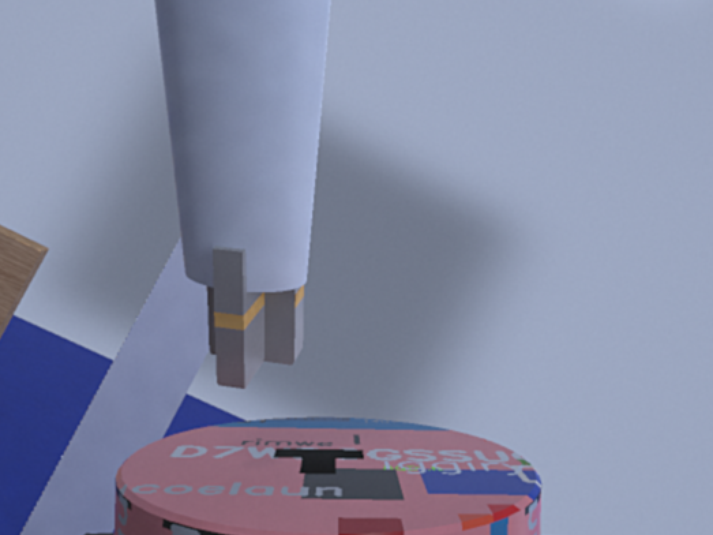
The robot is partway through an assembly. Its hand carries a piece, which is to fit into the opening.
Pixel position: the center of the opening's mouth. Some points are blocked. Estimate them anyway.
(318, 460)
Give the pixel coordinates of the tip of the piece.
(246, 365)
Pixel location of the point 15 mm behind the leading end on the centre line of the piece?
(243, 160)
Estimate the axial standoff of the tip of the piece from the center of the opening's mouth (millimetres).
8
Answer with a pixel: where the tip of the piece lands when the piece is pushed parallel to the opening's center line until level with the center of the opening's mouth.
(243, 476)
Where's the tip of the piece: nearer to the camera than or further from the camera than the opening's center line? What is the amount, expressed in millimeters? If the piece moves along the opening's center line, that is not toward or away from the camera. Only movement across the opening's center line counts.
4 mm nearer
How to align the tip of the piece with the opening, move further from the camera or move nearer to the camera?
further
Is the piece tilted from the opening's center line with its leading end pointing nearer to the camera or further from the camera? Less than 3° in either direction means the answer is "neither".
further
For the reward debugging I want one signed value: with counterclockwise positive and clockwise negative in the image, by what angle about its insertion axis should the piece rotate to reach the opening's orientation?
12°
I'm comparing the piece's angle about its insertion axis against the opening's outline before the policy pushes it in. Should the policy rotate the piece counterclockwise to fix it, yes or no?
Yes.
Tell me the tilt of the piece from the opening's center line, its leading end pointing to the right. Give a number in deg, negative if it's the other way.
1
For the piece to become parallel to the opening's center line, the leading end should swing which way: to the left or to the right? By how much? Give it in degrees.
1° left
